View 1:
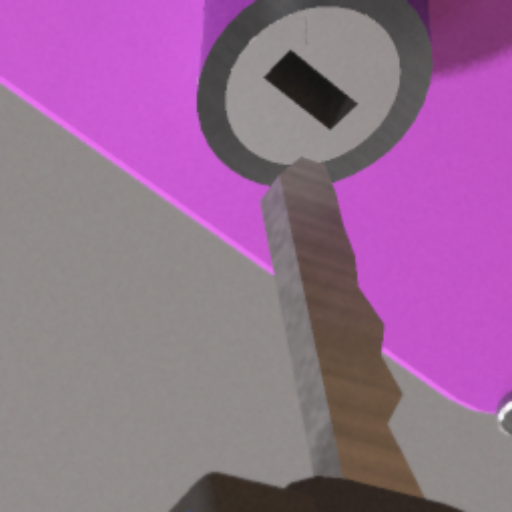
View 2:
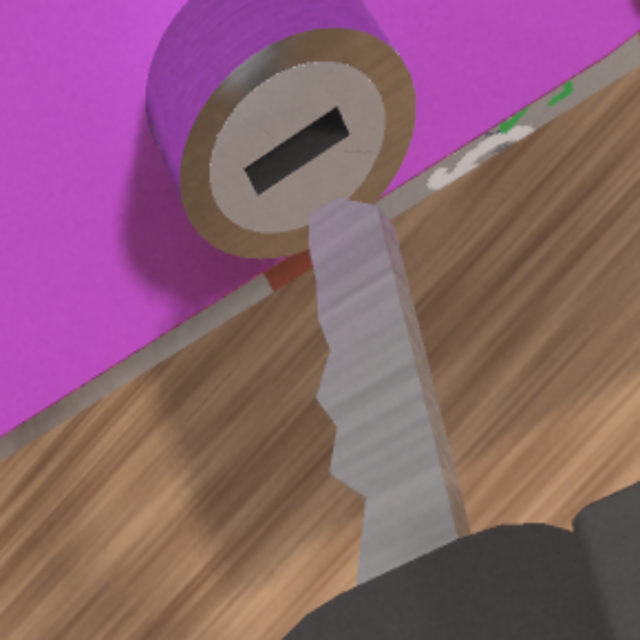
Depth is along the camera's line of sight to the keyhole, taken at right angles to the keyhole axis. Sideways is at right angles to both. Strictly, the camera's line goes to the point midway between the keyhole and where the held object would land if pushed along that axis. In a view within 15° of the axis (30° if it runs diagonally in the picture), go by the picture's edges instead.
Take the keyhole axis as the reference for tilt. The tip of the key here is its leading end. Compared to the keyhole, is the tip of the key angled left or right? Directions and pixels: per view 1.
Left.

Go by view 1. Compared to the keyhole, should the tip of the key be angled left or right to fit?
Right.

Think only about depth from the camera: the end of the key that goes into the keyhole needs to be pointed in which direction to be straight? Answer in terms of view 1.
Away from the camera

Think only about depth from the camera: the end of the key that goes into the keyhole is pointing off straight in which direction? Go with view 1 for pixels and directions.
Toward the camera

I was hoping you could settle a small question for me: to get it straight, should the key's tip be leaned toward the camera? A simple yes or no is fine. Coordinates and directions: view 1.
No

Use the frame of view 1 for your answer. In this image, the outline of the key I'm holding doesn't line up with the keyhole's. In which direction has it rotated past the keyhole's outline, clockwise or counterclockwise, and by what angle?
Counterclockwise, 10.8°.

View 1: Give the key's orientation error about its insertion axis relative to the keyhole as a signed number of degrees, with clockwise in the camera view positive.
-10.8°

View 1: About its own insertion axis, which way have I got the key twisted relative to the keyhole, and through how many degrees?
Counterclockwise, through 10.8 degrees.
